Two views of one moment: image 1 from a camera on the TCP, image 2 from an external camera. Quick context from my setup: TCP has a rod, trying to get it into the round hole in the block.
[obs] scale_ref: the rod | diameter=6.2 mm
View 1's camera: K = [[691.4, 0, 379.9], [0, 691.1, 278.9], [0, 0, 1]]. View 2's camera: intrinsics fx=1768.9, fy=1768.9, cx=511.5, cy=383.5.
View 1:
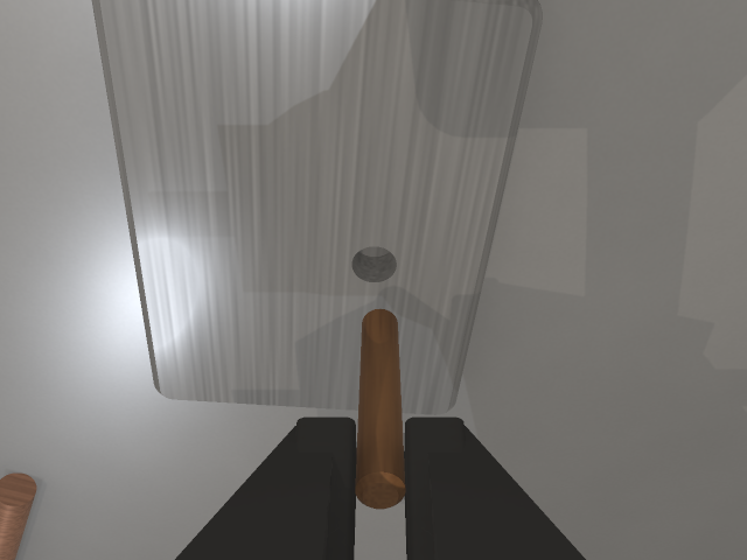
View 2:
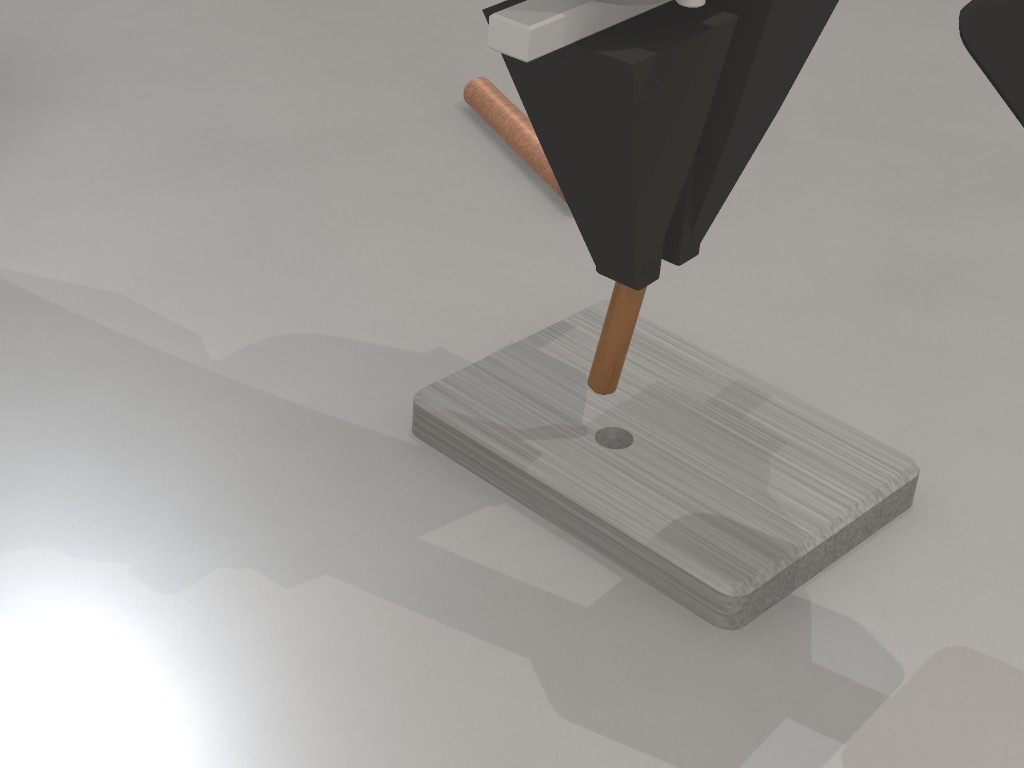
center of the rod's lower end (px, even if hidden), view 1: (379, 321)
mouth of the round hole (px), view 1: (374, 264)
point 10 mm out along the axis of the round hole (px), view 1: (373, 300)
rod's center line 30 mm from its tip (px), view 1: (380, 440)
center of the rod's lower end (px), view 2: (601, 387)
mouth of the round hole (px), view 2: (614, 437)
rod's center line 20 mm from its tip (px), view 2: (623, 310)
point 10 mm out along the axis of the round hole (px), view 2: (618, 397)
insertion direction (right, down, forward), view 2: [-0.06, 0.84, 0.54]
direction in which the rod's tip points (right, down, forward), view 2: [-0.19, 0.76, 0.62]
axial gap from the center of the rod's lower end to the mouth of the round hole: 11.1 mm
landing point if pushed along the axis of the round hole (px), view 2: (596, 432)
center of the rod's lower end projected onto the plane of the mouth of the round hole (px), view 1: (379, 281)
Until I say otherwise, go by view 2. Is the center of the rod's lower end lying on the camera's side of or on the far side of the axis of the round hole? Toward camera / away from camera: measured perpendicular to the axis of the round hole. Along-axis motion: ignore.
far side
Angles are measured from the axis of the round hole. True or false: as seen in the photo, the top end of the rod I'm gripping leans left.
False
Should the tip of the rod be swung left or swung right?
It should be swung right.
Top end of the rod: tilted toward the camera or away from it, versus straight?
Toward
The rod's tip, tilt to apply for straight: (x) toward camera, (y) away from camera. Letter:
x
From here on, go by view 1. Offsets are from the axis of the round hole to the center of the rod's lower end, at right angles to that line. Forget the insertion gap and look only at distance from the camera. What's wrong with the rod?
Too far from the camera.
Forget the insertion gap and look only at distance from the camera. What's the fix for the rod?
Move it toward the camera.
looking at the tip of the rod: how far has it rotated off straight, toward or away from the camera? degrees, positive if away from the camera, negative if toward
+9°
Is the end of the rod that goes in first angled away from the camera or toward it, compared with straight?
away
